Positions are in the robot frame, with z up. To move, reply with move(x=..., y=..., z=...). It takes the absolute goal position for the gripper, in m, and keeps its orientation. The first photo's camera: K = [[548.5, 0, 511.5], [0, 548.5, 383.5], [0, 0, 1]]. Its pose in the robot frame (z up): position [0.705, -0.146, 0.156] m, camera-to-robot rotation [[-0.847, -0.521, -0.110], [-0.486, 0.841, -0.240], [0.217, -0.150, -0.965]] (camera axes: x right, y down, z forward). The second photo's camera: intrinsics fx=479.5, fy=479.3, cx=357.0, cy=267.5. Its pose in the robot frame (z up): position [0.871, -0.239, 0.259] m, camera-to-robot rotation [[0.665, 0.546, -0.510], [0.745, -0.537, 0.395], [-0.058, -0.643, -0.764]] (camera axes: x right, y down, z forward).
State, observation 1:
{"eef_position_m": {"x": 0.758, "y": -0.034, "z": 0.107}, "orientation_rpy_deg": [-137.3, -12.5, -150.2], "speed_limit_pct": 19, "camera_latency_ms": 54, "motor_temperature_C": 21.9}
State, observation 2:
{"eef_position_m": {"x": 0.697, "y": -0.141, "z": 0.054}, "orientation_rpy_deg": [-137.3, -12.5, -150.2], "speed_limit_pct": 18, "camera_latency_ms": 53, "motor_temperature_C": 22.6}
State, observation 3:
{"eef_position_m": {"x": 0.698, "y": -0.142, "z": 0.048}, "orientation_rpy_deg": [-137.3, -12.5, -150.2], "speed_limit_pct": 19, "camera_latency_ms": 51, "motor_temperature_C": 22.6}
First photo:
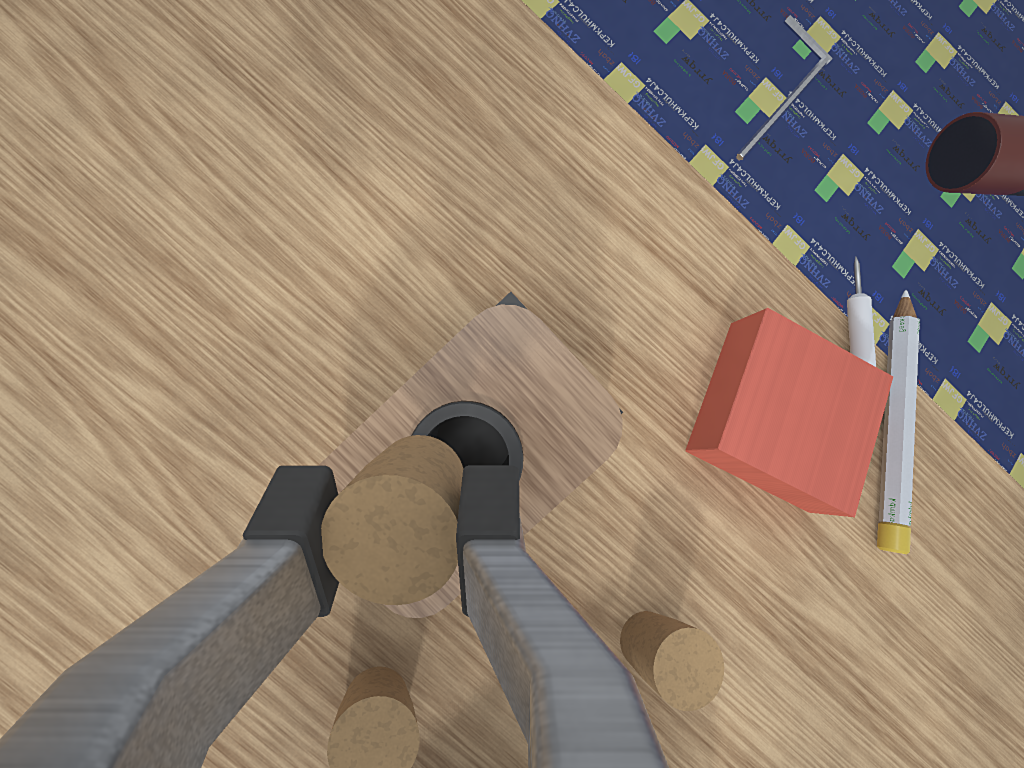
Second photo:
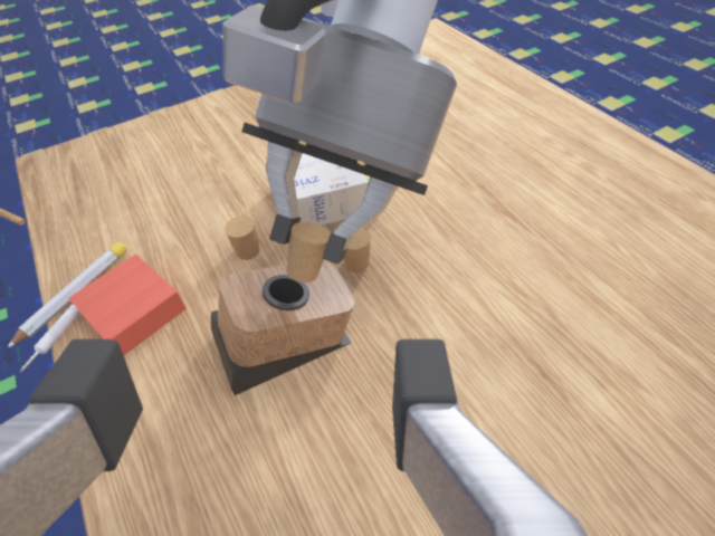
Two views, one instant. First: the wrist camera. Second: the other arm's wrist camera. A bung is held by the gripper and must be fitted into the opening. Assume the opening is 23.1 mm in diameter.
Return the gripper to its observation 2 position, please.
move(x=0.697, y=-0.141, z=0.054)
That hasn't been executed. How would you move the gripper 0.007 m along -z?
move(x=0.698, y=-0.142, z=0.041)
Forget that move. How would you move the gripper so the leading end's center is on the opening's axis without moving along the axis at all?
move(x=0.691, y=-0.145, z=0.050)
